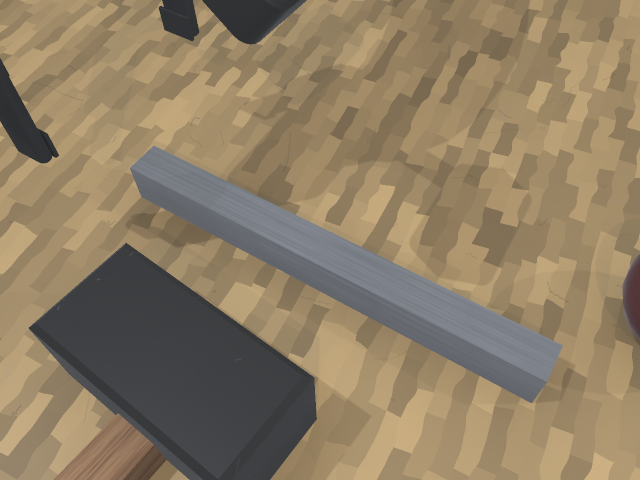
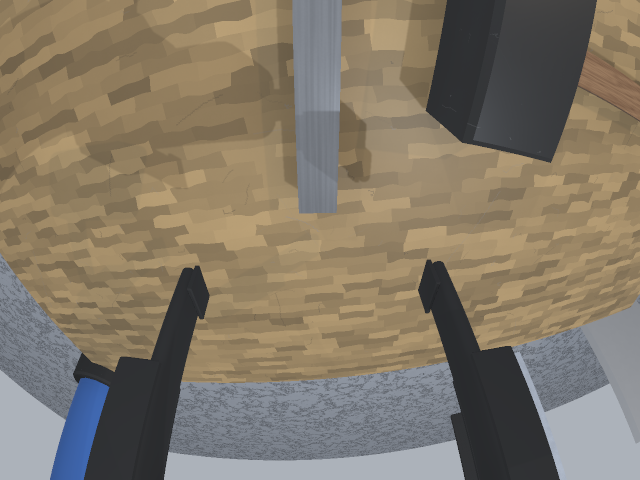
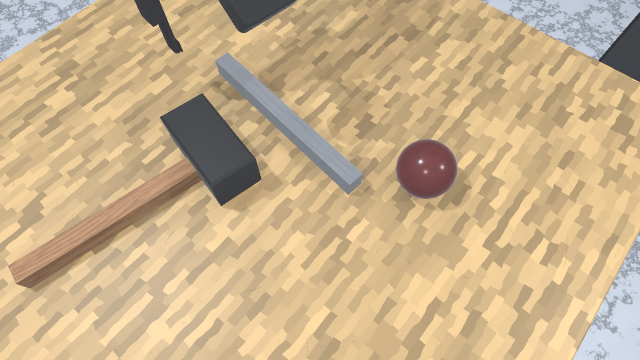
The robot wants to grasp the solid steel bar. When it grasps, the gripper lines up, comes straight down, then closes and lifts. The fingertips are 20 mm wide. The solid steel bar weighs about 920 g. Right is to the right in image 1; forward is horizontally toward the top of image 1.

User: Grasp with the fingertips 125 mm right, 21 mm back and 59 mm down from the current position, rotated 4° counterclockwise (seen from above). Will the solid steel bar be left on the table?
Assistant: Yes.
